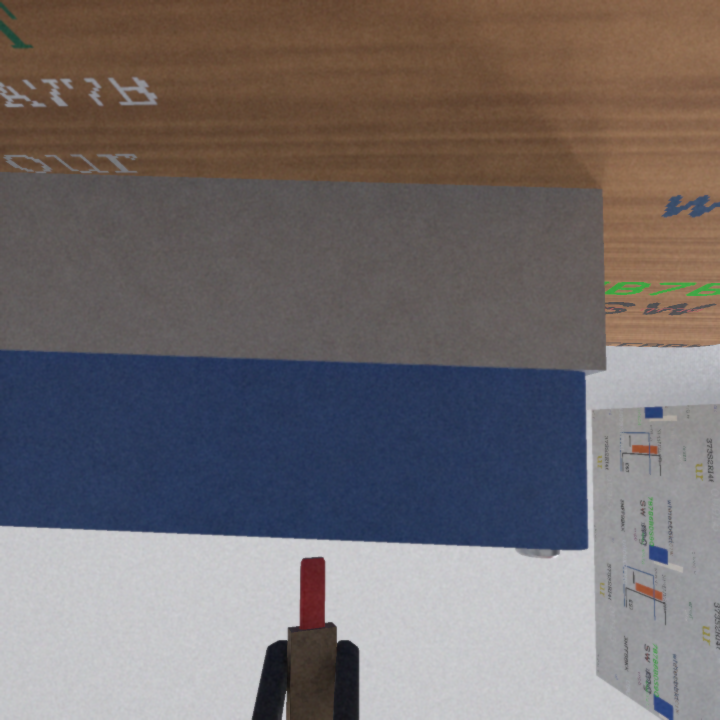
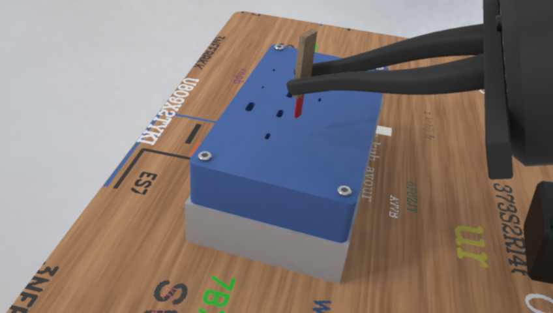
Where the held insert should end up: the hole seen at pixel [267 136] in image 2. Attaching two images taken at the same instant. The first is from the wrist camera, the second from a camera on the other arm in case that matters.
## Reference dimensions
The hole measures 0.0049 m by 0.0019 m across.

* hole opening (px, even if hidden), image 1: (352, 497)
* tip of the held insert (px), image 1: (313, 557)
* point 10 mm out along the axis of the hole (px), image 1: (350, 549)
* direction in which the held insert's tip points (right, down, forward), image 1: [0.00, -0.99, 0.14]
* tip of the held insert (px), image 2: (297, 116)
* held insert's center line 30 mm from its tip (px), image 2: (305, 54)
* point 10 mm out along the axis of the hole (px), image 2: (269, 117)
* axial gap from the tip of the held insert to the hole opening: 9 mm
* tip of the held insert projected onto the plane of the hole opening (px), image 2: (295, 134)
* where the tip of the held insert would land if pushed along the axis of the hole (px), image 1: (315, 503)
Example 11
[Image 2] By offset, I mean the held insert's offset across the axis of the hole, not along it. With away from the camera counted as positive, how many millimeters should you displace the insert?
-4 mm
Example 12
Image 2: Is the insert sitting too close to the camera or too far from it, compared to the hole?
Too far
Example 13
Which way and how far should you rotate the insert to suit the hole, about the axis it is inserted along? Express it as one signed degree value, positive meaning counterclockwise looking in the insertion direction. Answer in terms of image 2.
+22°
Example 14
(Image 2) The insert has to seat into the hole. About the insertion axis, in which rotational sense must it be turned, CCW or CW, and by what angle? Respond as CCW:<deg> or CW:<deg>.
CCW:22
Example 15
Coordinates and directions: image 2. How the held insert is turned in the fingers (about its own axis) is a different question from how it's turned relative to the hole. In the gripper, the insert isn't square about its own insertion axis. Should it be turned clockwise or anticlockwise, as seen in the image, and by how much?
anticlockwise, 21°
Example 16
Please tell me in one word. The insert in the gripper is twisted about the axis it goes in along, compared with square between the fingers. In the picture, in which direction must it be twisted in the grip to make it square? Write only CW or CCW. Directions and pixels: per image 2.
CCW
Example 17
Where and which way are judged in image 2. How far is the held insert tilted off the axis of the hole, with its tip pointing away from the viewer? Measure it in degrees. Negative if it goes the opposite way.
2
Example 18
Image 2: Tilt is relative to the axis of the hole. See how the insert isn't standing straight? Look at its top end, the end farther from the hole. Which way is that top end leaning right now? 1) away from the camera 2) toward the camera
2
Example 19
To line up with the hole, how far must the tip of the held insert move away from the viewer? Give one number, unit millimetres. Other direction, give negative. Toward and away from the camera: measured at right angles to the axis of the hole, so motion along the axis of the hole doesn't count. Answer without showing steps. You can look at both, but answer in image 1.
11
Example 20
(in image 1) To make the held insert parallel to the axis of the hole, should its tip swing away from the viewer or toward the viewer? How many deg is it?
toward, 1°
